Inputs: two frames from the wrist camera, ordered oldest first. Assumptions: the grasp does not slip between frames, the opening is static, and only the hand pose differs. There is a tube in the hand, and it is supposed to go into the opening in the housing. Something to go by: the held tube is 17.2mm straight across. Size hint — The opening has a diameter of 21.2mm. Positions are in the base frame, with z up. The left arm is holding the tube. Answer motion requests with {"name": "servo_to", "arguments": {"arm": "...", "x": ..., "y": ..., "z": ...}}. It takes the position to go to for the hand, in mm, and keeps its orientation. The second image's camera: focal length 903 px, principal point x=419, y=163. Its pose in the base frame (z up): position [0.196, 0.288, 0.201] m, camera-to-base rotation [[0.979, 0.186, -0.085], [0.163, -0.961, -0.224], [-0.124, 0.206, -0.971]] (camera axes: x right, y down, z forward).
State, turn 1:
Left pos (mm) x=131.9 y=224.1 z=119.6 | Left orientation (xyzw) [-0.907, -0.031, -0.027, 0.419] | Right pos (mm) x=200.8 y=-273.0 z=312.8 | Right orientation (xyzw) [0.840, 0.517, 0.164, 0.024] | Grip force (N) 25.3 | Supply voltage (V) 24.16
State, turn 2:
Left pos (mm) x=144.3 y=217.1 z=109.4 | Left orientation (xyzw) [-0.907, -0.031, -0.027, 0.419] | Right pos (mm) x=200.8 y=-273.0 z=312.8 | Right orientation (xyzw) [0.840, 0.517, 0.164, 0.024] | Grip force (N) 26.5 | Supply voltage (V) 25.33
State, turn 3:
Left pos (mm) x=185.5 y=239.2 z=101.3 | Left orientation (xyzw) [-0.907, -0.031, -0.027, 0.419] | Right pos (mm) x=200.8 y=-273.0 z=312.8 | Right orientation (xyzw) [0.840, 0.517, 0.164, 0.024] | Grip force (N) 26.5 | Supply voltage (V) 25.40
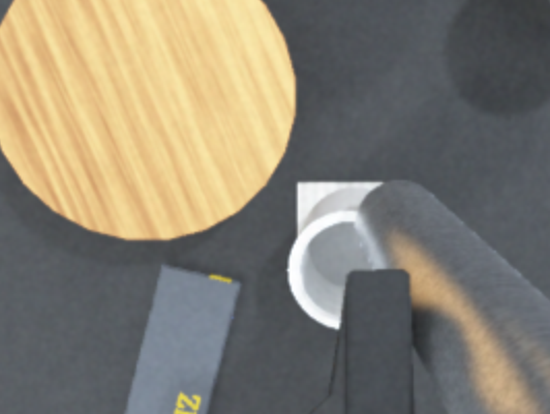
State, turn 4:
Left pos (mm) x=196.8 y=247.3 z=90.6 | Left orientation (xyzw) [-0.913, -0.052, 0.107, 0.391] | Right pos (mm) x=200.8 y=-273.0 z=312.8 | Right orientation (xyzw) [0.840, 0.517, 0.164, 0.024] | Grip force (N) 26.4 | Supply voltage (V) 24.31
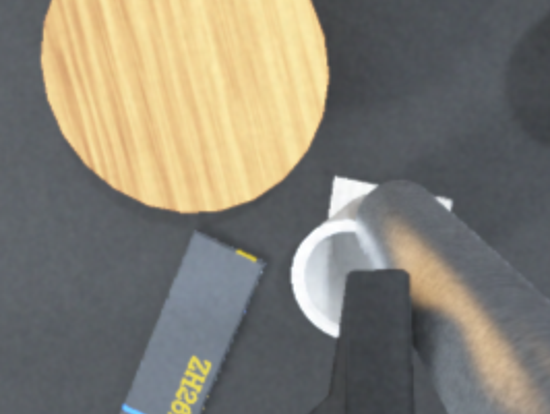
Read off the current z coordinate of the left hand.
90.6
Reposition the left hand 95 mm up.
{"name": "servo_to", "arguments": {"arm": "left", "x": 196.8, "y": 247.3, "z": 185.6}}
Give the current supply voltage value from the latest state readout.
24.31 V
